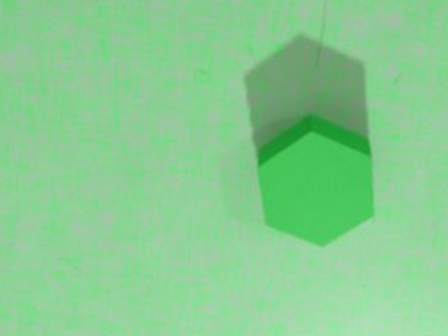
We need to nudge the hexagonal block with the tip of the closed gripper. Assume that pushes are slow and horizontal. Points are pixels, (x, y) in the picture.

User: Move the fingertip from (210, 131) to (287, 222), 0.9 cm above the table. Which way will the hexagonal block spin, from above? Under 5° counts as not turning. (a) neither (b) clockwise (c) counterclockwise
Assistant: c
